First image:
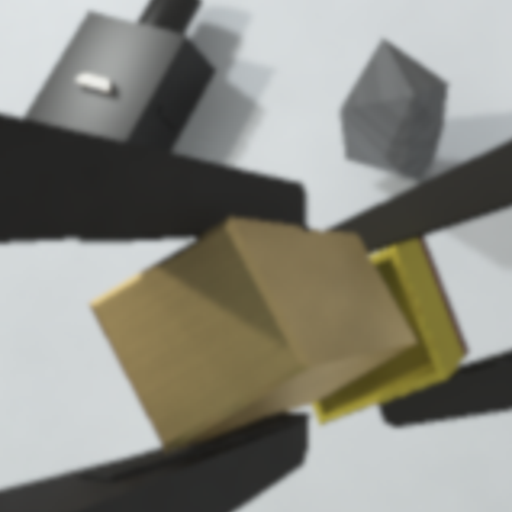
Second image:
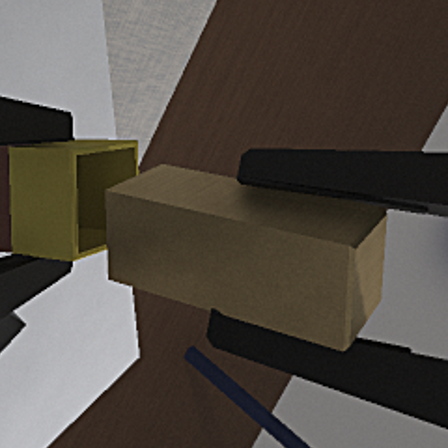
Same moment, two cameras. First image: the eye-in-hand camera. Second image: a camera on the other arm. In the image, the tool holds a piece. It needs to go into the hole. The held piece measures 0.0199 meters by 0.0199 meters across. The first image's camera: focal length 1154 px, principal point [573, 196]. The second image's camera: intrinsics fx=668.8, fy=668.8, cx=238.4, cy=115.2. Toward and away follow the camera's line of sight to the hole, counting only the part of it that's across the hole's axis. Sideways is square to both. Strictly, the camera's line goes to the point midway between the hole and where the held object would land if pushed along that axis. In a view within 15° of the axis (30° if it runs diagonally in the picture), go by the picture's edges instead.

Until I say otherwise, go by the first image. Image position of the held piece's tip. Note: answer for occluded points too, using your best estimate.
[335, 318]

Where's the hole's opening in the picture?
[357, 337]

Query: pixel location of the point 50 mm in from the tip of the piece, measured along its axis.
[208, 333]

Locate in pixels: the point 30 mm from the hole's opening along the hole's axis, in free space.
[303, 372]

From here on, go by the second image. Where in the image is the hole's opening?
[108, 197]

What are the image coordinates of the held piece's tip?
[133, 218]

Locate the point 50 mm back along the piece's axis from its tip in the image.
[350, 272]

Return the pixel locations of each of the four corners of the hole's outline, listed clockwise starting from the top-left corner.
[76, 155], [135, 146], [137, 233], [78, 253]

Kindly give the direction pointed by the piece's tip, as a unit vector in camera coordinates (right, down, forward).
[-0.88, -0.13, 0.46]

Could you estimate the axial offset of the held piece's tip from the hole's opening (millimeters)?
6.4 mm

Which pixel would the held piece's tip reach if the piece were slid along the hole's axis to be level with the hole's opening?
[110, 216]

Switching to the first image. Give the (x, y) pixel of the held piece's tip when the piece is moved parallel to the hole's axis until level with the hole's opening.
[346, 313]

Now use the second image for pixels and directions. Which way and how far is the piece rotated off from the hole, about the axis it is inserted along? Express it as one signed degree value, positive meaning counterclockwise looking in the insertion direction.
+9°

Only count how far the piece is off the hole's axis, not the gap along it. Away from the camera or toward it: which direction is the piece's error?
Away from the camera.

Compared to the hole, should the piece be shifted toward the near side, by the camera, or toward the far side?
Toward the near side, 1.2 mm.

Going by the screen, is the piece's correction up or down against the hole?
The correction is up on the screen.

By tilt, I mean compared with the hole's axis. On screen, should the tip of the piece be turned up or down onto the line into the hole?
down

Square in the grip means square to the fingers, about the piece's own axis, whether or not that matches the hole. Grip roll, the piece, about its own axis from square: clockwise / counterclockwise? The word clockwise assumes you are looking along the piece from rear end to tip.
Counterclockwise

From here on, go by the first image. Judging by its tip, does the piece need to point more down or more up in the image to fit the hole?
up

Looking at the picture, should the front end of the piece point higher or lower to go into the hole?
higher
